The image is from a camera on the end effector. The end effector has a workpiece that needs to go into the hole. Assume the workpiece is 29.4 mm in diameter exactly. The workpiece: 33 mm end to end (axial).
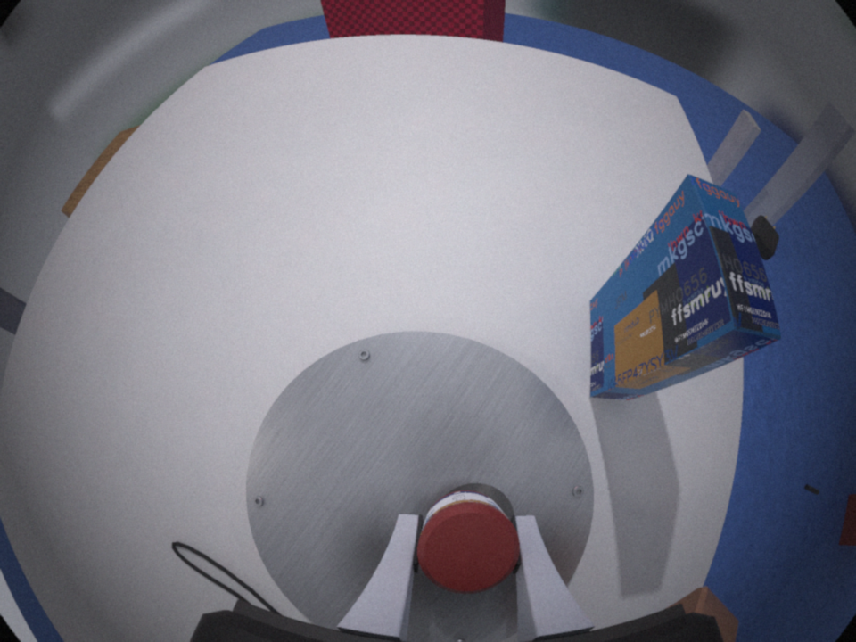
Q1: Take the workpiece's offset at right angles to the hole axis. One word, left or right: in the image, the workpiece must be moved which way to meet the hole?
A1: right
